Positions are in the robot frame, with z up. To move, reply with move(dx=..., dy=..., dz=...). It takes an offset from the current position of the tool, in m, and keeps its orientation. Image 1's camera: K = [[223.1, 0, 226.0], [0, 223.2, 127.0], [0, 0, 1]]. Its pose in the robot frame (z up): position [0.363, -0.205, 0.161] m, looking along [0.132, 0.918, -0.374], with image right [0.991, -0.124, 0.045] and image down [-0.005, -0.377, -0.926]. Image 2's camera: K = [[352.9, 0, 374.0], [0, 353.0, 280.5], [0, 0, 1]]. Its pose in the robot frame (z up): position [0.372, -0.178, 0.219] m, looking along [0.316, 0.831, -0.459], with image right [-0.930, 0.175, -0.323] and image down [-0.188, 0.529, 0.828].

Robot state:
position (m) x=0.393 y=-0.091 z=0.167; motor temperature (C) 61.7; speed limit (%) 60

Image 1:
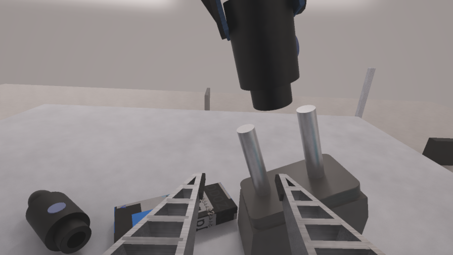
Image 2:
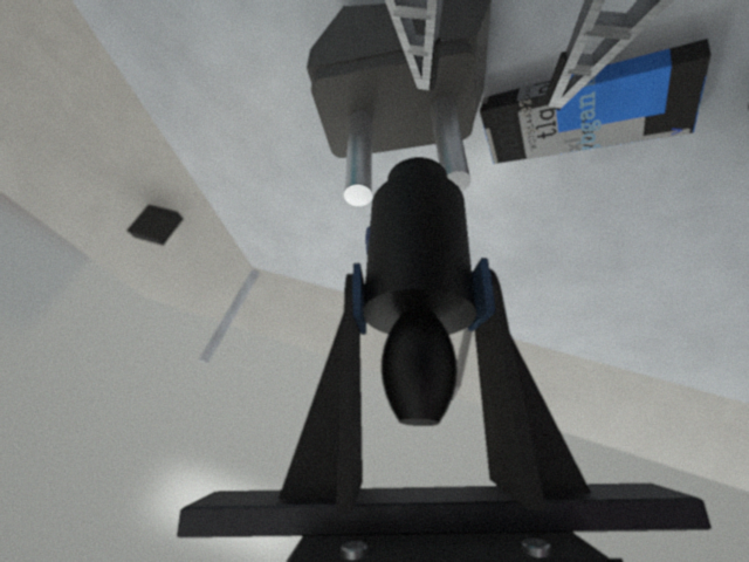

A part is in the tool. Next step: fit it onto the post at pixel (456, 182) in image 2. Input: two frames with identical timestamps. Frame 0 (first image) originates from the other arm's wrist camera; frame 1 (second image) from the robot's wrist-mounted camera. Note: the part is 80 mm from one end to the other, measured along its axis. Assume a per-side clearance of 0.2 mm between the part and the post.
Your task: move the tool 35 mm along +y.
move(dx=0.000, dy=0.035, dz=0.000)
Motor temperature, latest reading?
61.7 C
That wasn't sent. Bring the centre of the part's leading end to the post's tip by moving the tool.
move(dx=-0.009, dy=0.021, dz=-0.023)
